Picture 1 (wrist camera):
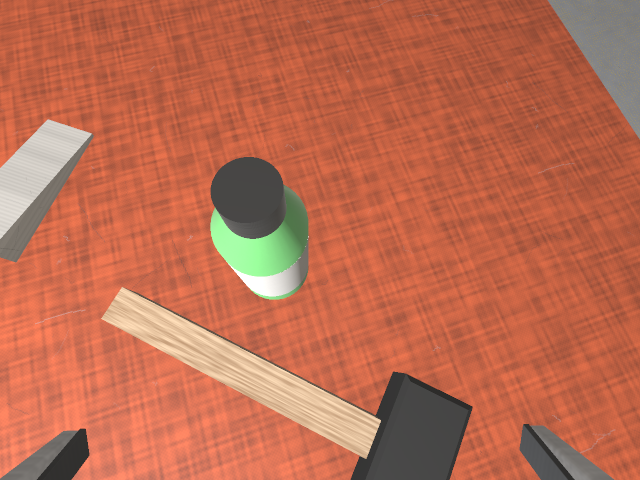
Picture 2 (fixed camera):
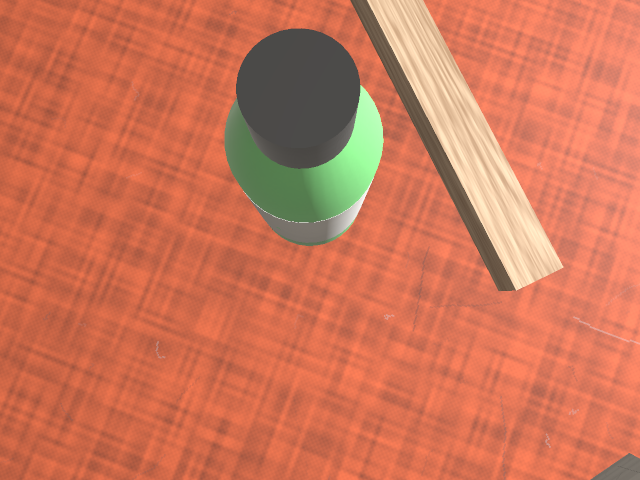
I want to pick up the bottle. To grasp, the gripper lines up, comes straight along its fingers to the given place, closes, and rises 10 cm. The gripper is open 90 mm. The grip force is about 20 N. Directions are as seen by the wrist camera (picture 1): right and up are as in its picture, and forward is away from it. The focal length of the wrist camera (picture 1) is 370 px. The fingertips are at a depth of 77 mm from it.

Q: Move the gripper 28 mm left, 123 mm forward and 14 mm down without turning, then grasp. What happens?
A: The fingers miss it, and close on air.

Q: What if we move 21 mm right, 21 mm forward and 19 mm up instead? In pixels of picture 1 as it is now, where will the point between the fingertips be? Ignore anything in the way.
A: (389, 322)
